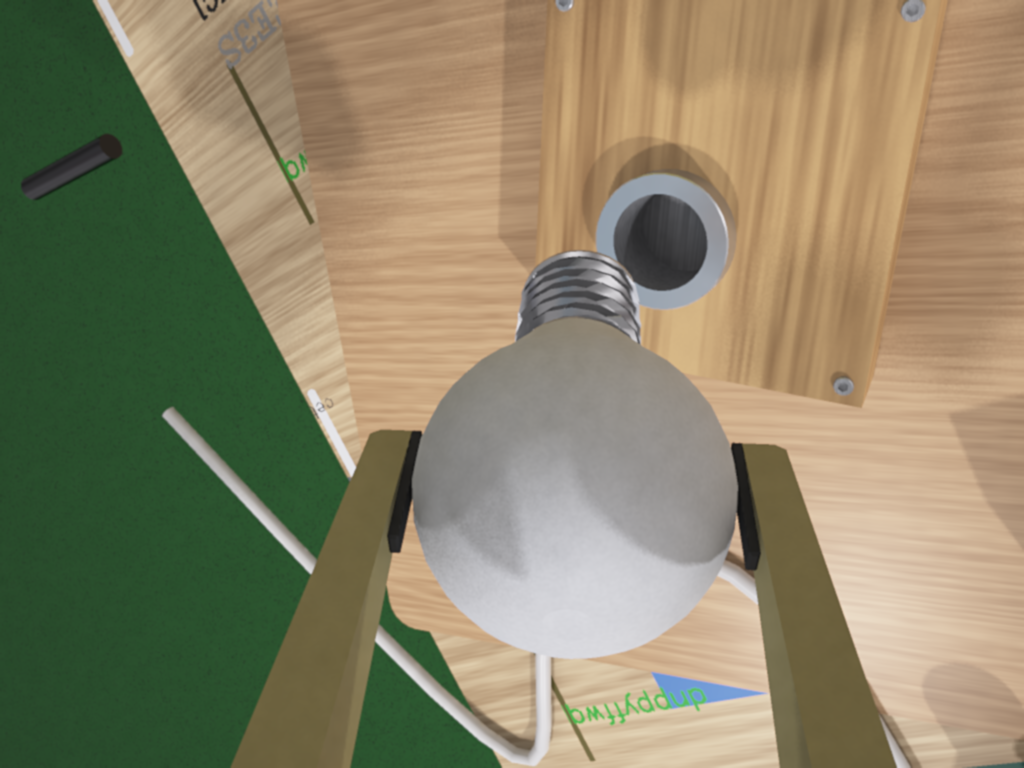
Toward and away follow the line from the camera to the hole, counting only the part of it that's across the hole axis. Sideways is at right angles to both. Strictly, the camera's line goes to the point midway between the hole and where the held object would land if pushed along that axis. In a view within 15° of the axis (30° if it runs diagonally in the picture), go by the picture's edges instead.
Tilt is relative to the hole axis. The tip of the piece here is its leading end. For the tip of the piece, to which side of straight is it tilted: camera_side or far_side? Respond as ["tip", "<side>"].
["tip", "far_side"]

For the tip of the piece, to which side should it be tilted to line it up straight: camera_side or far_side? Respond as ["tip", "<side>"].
["tip", "camera_side"]

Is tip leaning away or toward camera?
away

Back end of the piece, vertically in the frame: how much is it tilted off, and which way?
28°, down

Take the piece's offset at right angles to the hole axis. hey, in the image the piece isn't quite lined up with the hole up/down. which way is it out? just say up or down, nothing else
down

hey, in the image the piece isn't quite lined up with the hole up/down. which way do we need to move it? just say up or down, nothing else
up

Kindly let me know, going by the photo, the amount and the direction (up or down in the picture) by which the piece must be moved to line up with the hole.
Up, 1.2 mm
